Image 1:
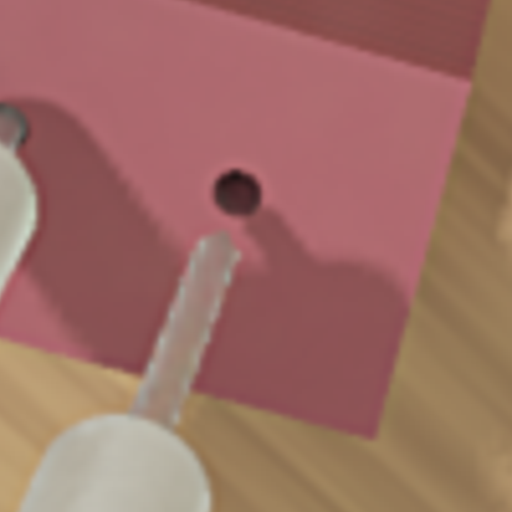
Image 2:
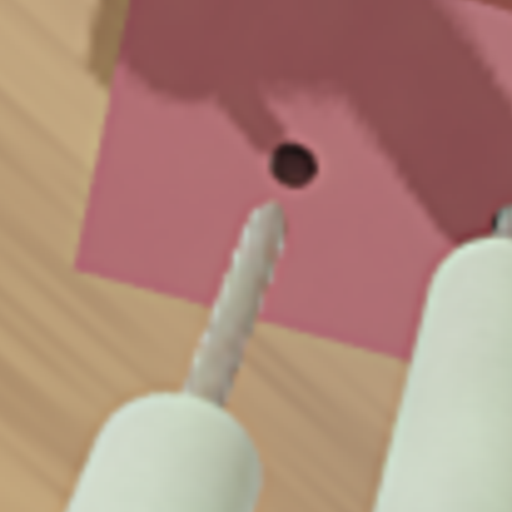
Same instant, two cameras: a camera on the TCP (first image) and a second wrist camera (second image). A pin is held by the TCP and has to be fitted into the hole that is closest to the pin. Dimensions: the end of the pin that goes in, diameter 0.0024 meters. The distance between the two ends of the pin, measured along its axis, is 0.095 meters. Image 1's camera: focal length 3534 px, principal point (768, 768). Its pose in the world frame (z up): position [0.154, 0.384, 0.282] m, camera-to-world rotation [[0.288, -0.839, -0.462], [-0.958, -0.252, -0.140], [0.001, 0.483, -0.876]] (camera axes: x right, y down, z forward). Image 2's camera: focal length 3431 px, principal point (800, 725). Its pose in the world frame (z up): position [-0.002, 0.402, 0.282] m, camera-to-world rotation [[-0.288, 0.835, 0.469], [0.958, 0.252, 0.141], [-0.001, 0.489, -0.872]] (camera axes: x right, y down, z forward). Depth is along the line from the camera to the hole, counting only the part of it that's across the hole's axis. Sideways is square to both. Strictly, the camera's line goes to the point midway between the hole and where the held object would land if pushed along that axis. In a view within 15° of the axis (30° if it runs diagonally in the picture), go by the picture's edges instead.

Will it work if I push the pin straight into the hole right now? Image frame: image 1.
Yes. It's lined up and straight, so guide it straight in.
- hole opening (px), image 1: (237, 193)
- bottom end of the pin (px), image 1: (224, 232)
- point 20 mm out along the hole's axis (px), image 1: (189, 318)
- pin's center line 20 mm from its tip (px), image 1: (174, 363)
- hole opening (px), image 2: (293, 165)
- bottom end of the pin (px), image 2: (276, 203)
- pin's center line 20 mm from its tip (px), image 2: (226, 337)
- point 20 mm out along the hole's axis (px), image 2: (246, 289)
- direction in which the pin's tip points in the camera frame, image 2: [0.00, -0.49, 0.87]
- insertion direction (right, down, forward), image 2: [0.00, -0.49, 0.87]
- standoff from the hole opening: 0.0066 m
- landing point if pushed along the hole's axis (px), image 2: (290, 165)
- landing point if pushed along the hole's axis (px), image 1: (239, 193)
